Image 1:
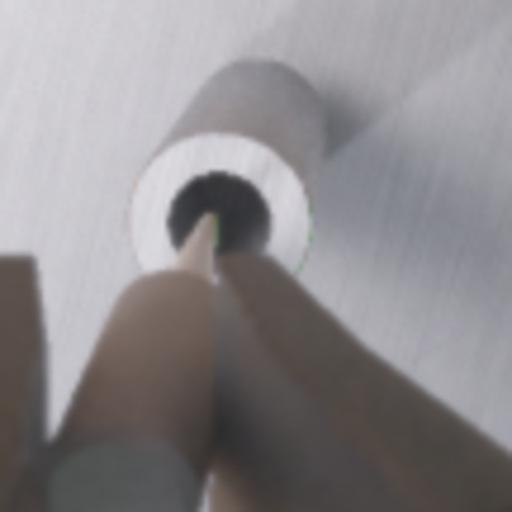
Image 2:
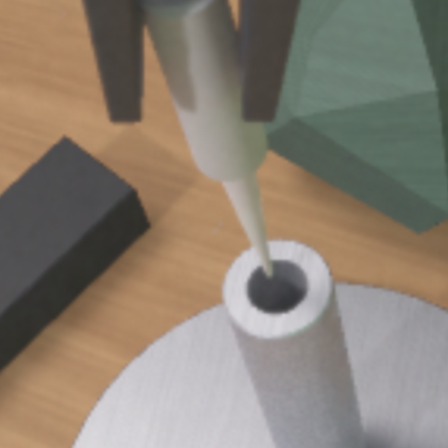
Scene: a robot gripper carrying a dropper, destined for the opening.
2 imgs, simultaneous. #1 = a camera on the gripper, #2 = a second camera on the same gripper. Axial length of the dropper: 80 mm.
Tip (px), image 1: [209, 219]
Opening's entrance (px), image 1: [219, 223]
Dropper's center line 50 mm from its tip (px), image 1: [161, 367]
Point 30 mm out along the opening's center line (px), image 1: [195, 283]
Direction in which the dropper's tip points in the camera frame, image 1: [0.17, -0.30, 0.94]
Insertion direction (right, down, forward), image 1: [0.17, -0.24, 0.95]
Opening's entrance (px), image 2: [277, 286]
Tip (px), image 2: [269, 273]
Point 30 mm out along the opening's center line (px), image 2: [250, 191]
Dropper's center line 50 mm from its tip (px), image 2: [219, 113]
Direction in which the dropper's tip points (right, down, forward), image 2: [0.18, 0.45, 0.88]
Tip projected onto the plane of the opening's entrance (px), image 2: [272, 282]
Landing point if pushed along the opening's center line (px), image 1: [211, 214]
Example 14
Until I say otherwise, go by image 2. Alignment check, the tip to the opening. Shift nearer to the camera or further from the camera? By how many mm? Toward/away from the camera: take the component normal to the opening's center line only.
Nearer, 1.1 mm
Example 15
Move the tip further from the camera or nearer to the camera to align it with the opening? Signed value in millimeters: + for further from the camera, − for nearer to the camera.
-1.1
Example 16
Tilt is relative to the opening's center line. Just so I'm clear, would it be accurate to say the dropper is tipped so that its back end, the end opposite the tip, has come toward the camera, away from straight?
Yes
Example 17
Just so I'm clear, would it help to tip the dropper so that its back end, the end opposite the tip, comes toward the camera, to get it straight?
No
